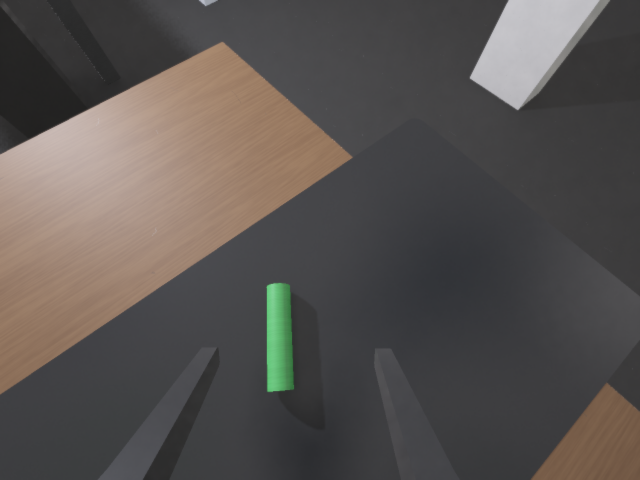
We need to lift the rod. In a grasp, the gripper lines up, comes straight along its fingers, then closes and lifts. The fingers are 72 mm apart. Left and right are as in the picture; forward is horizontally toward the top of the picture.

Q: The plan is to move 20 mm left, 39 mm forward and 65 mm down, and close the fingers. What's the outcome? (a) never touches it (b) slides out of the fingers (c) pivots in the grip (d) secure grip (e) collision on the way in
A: a

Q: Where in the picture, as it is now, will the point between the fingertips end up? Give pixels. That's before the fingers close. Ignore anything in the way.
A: [276, 302]
